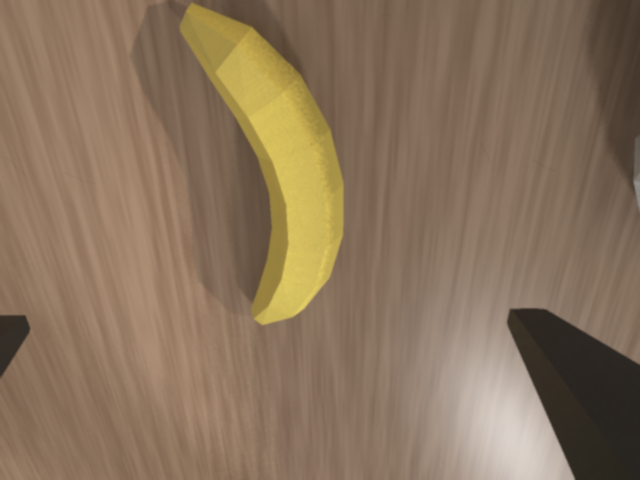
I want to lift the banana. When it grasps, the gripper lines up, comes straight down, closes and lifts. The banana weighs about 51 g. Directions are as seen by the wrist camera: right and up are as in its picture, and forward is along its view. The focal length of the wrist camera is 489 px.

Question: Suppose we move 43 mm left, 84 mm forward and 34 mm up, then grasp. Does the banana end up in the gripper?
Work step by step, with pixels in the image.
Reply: Open fingertips: (47, 193) and (307, 190)
Their height above the table: 13 mm
Way in: a finger hits the banana at (322, 199).
Answer: No.

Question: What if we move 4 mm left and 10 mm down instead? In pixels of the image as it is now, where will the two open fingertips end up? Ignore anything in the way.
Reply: (7, 370) and (487, 364)

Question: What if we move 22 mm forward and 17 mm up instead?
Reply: (81, 238) and (474, 233)

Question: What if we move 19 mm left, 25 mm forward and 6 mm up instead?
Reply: (10, 282) and (394, 277)

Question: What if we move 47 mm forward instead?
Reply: (121, 295) and (447, 291)

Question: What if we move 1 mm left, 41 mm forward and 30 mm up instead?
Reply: (109, 191) and (447, 187)

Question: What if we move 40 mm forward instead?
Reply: (112, 297) and (453, 293)
